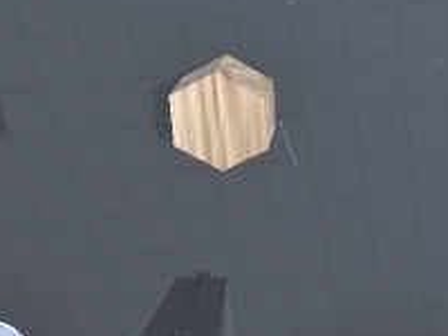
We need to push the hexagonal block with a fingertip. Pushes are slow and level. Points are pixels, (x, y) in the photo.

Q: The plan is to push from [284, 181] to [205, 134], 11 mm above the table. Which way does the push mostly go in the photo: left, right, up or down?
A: left

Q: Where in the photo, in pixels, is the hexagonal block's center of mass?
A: [224, 112]

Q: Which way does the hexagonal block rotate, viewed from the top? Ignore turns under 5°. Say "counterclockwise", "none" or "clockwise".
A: clockwise
